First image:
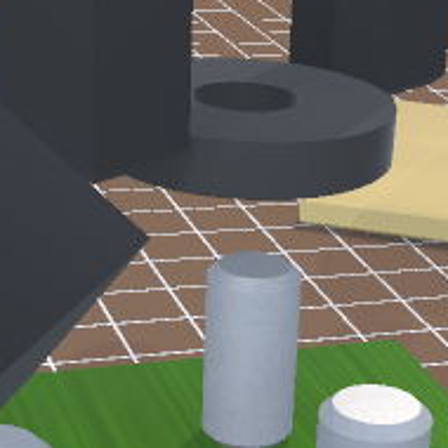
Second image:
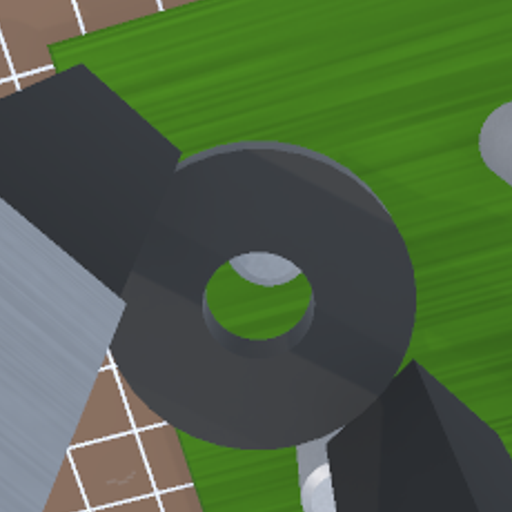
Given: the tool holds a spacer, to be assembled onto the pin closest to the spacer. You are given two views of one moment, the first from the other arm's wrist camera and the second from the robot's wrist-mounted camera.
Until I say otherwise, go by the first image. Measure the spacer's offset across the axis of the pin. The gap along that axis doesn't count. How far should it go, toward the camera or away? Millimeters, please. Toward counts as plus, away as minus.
+1.3 mm
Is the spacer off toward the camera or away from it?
away
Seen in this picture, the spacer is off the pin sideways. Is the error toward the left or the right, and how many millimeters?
Toward the left, 1.9 mm
